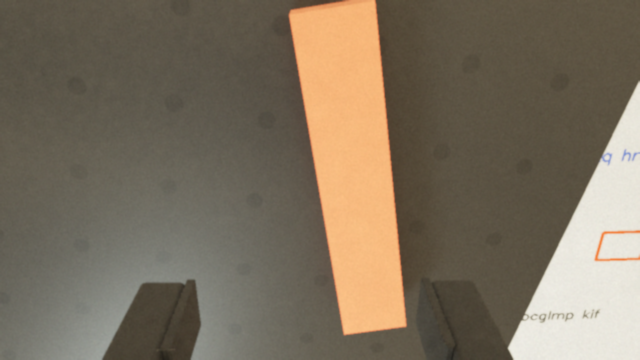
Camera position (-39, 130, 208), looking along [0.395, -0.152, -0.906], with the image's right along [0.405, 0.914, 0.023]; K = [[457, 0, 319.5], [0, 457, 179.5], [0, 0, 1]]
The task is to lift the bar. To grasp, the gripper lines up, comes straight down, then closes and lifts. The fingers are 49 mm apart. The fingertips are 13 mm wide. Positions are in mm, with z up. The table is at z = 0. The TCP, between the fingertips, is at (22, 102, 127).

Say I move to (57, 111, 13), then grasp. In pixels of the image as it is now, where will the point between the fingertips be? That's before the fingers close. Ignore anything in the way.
(355, 187)

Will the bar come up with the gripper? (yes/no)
yes

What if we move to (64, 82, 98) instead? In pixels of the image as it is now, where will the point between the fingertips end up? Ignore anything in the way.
(304, 355)

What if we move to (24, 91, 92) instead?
(277, 238)

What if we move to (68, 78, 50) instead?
(301, 278)

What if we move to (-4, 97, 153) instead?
(205, 297)

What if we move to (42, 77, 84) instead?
(265, 282)

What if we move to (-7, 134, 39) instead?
(353, 53)

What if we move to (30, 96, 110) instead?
(301, 286)
